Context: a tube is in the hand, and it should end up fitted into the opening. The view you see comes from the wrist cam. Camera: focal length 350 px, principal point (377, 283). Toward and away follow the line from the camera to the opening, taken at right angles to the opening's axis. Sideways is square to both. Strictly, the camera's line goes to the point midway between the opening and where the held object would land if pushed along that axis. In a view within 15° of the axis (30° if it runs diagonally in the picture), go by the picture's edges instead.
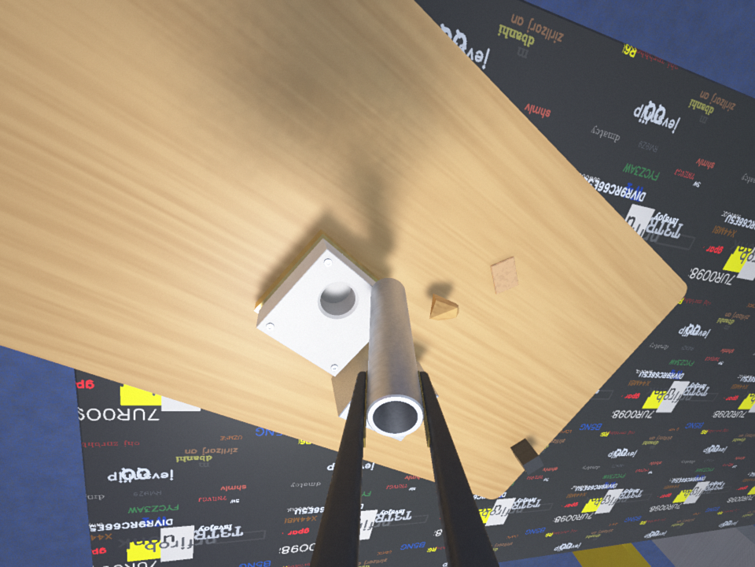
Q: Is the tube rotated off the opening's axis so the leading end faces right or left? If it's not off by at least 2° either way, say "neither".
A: right
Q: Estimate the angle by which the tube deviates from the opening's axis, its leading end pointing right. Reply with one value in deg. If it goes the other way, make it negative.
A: +14
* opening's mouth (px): (338, 300)
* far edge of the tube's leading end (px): (394, 307)
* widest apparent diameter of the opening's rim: 36 px
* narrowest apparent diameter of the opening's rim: 32 px
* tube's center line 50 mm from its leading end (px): (391, 344)
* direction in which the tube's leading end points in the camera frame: [0.00, -0.45, 0.90]
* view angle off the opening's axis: 27°
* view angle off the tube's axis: 28°
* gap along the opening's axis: 5.2 mm
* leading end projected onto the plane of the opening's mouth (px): (385, 290)
